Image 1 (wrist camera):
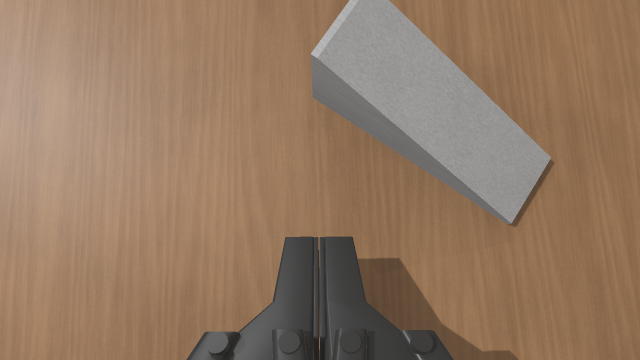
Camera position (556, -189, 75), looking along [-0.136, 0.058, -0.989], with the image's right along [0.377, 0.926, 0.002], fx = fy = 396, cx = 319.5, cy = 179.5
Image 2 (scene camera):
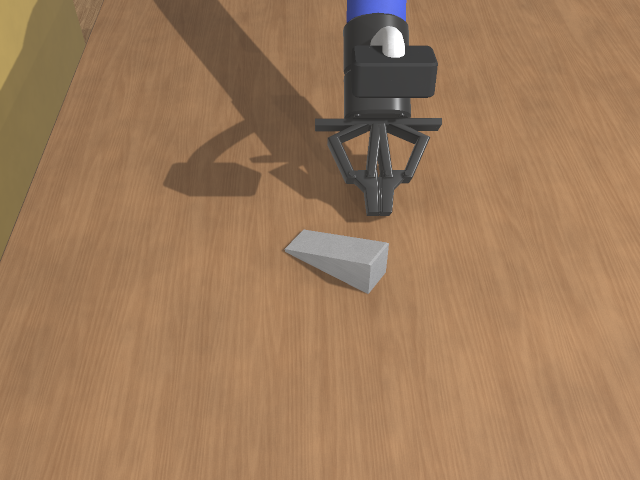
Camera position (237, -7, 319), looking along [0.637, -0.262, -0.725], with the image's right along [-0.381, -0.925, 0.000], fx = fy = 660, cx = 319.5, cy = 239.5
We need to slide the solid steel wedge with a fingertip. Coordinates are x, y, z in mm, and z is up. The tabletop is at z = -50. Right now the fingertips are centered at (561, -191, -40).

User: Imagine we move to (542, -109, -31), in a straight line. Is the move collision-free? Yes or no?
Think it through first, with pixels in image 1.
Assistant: Path of the gripper's tip: (319, 257) to (562, 83)
Height above the table: 10 mm to 19 mm
After 42 mm, a finger hits the solid steel wedge at (465, 184).
Answer: No
